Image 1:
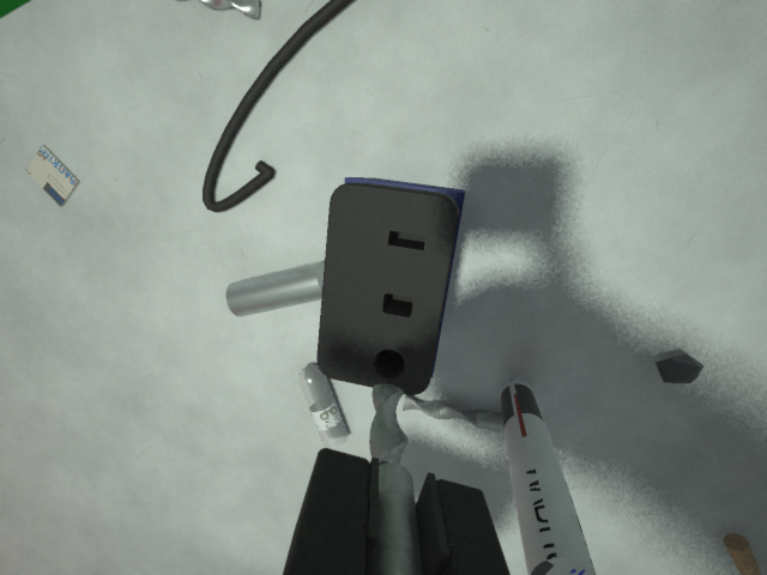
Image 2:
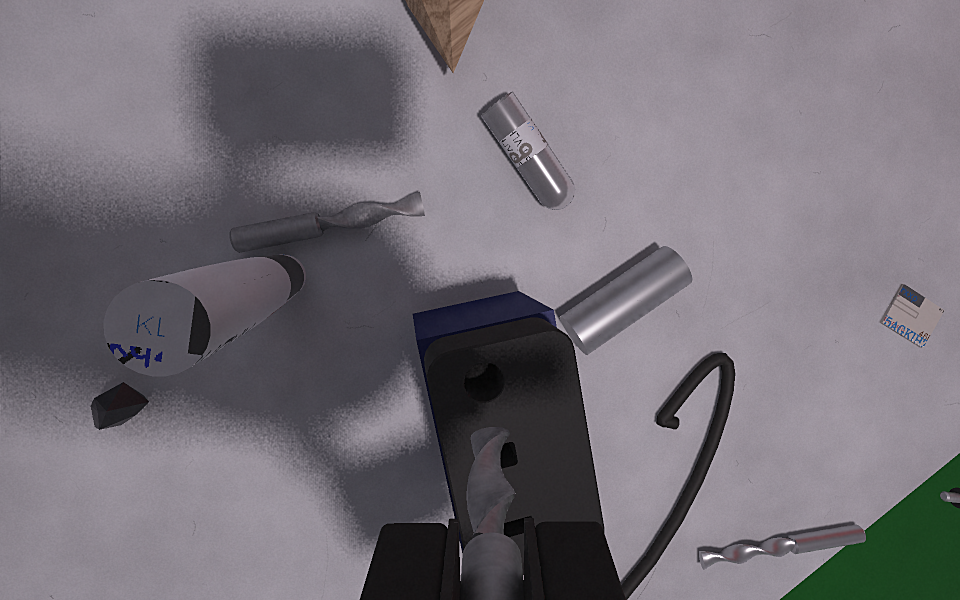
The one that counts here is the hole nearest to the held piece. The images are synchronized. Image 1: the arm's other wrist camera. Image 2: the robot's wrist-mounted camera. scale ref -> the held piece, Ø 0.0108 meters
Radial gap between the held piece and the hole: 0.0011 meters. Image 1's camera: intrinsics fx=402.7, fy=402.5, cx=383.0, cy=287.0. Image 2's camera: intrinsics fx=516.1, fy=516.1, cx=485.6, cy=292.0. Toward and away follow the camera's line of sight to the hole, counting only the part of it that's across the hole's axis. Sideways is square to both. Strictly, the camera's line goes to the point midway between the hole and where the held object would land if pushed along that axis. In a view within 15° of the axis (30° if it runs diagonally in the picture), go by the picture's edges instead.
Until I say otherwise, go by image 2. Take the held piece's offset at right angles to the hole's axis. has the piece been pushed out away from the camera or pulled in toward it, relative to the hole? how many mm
pushed out away from the camera, 3.9 mm
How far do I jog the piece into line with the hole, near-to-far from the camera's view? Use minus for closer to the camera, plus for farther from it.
-3.9 mm
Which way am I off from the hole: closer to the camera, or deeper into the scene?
Deeper into the scene.
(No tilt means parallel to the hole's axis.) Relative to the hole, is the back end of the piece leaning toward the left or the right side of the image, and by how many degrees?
Toward the left side, 11 degrees
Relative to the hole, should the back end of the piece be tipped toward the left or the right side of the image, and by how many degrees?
Toward the right side, 11 degrees
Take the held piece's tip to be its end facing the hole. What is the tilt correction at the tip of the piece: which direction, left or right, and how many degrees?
Left, 11°
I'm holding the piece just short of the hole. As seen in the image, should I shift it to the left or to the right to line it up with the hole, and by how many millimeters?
To the right, 5.2 mm
